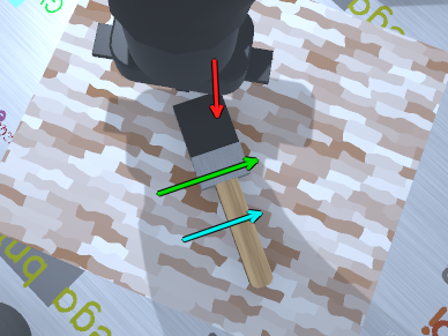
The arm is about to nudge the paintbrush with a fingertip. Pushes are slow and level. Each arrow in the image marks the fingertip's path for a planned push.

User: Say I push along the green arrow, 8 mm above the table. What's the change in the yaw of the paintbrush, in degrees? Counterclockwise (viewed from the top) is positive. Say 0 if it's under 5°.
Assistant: -33
